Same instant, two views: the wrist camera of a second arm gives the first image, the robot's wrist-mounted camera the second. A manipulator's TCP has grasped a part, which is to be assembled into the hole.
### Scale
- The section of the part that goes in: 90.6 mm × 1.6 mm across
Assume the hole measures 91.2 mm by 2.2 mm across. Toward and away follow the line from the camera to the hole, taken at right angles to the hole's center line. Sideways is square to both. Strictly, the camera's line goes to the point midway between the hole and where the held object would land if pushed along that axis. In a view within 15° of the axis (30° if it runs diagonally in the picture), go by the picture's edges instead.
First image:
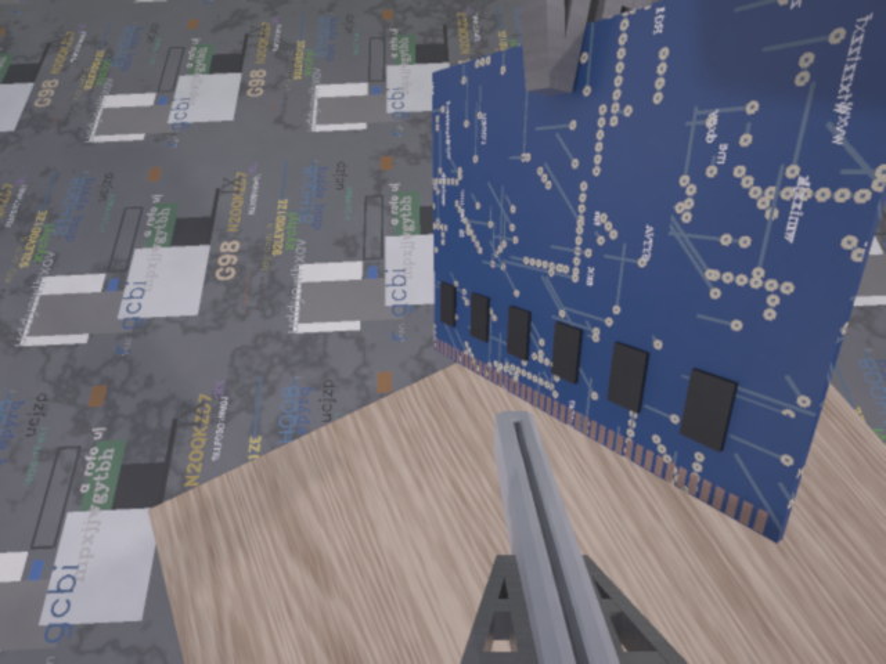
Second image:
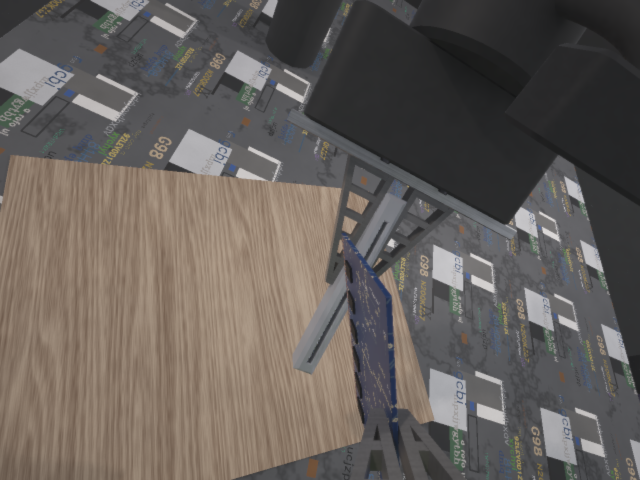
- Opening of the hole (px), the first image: (543, 518)
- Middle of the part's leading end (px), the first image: (548, 412)
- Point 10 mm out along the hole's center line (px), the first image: (546, 480)
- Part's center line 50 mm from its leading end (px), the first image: (569, 159)
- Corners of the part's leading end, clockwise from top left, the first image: (438, 352), (443, 351), (765, 531), (759, 535)
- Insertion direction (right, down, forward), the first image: [0.00, 0.94, 0.35]
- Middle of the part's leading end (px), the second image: (351, 323)
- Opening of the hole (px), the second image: (345, 296)
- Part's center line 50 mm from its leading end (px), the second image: (378, 392)
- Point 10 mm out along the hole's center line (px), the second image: (349, 304)
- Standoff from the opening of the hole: 24.5 mm
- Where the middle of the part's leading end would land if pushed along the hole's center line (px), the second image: (342, 302)
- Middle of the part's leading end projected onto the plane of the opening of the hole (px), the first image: (540, 507)

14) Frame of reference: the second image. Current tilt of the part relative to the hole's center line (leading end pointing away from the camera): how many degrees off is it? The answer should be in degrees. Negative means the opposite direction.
0

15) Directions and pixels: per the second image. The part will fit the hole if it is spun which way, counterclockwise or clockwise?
clockwise

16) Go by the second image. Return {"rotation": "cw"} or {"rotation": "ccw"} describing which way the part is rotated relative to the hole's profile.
{"rotation": "ccw"}

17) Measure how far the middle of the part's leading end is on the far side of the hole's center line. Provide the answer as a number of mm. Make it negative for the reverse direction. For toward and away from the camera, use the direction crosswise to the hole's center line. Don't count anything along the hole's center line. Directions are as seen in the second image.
2.5

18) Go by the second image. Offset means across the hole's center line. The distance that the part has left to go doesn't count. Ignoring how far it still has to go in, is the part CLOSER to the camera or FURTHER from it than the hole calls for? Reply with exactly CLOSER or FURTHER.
FURTHER

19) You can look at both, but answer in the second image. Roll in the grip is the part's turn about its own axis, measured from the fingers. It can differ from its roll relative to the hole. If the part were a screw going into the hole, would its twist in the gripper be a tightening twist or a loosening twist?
It would be a loosening twist of 7 degrees.

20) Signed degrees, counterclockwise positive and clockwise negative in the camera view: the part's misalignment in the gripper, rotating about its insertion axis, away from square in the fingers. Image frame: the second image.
7°

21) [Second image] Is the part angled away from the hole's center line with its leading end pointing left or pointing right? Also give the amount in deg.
0°
